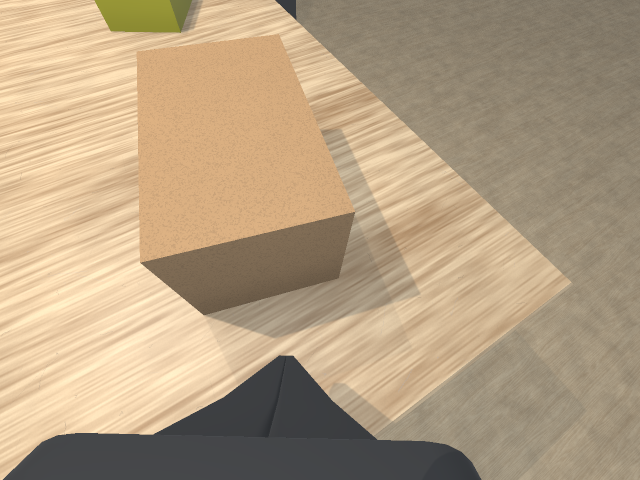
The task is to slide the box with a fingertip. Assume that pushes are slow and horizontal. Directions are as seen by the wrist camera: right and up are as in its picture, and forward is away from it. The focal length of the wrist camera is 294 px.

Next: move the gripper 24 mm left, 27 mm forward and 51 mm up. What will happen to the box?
It slides along with almost no turn.
